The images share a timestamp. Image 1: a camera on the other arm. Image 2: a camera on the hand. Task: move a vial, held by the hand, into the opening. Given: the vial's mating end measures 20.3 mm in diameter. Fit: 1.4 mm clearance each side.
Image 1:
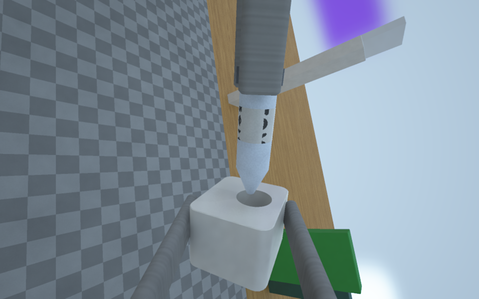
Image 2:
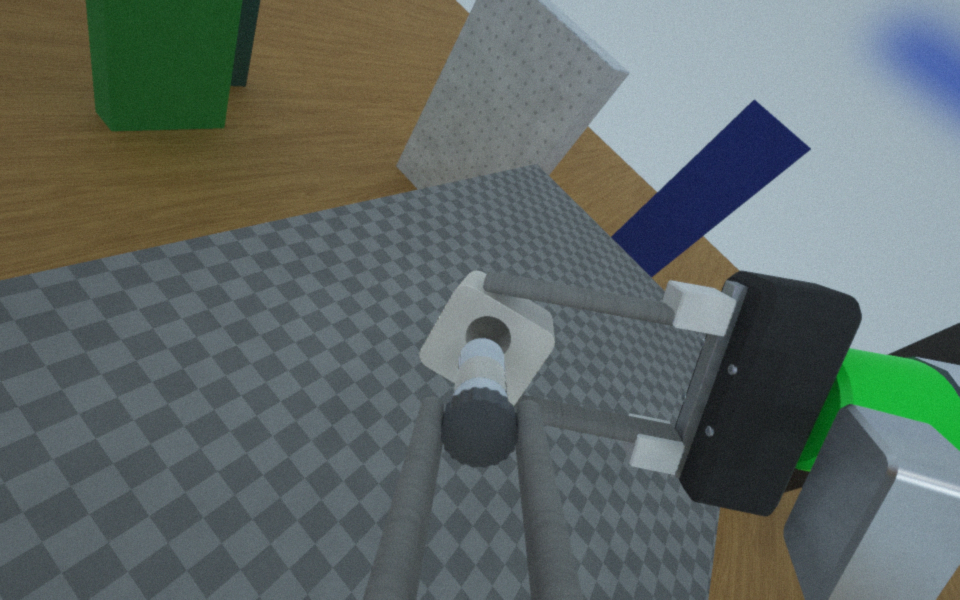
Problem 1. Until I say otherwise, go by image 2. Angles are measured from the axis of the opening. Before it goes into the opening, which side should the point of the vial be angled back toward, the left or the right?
It should be angled back toward the right.
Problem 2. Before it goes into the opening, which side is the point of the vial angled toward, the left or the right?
It's angled toward the left.
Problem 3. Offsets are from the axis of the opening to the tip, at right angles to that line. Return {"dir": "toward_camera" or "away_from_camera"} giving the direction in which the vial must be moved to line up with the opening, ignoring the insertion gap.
{"dir": "toward_camera"}
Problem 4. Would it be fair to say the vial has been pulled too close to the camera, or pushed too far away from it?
pushed
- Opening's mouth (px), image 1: (254, 197)
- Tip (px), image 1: (250, 192)
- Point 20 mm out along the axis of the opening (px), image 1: (256, 168)
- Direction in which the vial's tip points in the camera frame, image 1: [-0.05, 0.93, 0.37]
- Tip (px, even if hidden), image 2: (482, 343)
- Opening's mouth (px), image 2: (488, 338)
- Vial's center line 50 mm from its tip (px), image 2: (480, 394)
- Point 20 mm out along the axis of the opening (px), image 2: (482, 353)
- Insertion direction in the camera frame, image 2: [0.14, -0.25, 0.96]
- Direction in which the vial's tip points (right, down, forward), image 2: [0.02, -0.28, 0.96]
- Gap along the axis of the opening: 2.7 mm
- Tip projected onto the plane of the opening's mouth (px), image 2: (483, 341)
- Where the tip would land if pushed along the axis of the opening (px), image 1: (250, 195)
